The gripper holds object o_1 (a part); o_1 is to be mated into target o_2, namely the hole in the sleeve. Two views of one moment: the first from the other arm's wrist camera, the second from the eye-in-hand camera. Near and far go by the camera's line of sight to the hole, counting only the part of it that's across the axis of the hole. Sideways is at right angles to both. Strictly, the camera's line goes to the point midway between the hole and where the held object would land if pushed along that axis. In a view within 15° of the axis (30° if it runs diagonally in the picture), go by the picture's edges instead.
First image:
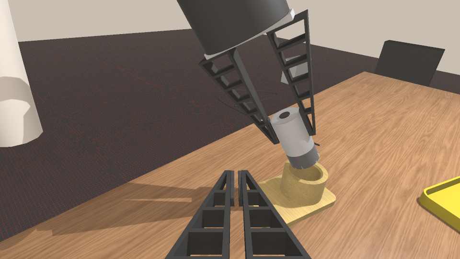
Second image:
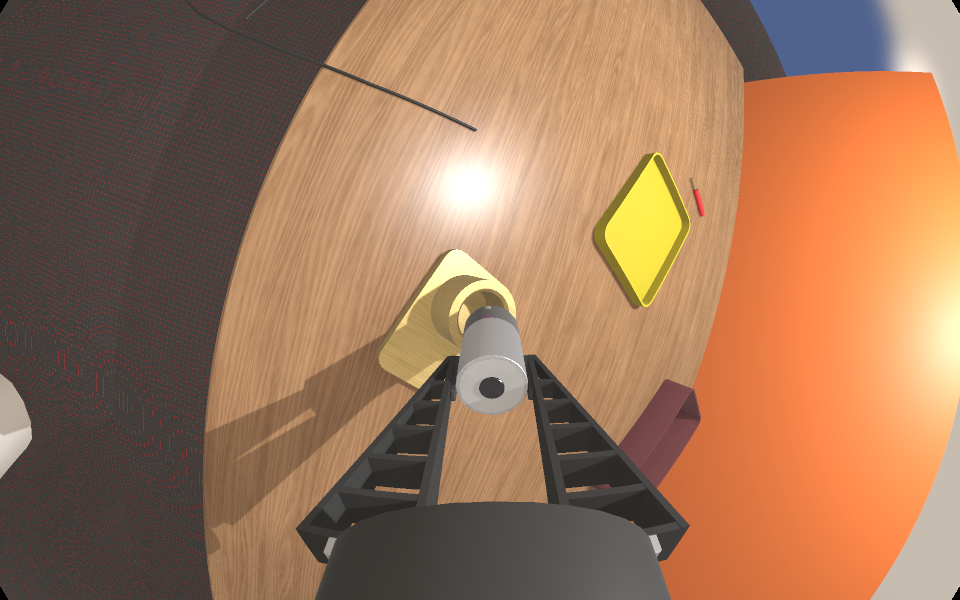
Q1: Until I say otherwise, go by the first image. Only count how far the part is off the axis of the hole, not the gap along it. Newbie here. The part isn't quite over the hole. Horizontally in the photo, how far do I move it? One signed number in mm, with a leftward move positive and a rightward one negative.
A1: -4 mm
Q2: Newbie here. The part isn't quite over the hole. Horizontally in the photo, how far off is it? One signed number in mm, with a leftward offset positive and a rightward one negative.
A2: +4 mm
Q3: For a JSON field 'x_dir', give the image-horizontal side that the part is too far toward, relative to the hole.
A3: left
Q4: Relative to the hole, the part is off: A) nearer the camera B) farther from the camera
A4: A
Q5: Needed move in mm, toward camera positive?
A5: -4 mm
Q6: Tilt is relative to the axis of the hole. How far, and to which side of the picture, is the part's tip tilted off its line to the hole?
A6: 29° to the right
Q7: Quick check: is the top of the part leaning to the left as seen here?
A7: Yes.
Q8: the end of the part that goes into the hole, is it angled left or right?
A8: right
